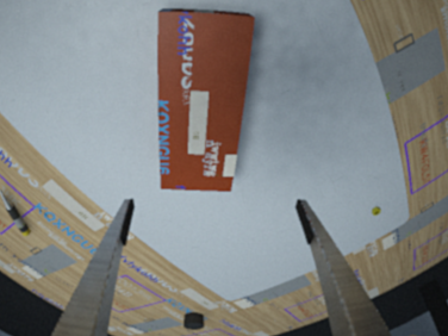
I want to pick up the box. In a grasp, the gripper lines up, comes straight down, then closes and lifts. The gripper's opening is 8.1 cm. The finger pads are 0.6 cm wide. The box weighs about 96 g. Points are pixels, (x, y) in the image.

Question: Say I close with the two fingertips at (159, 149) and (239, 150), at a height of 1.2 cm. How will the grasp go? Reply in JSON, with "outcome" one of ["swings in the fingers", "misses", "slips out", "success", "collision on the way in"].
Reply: {"outcome": "success"}
